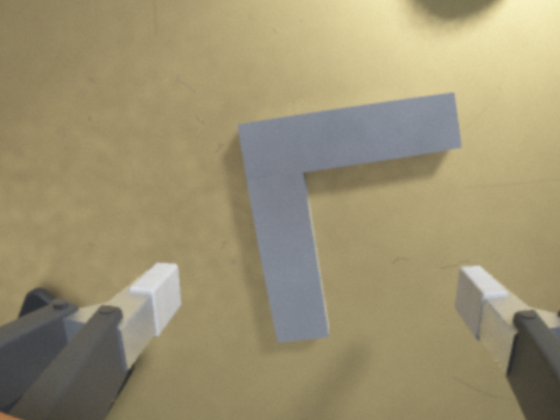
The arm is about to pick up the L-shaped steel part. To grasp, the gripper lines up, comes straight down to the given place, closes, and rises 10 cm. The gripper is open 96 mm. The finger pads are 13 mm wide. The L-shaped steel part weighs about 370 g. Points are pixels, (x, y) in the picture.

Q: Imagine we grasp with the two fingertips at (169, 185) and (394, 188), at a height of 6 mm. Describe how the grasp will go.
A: It's held firmly, and lifts cleanly.
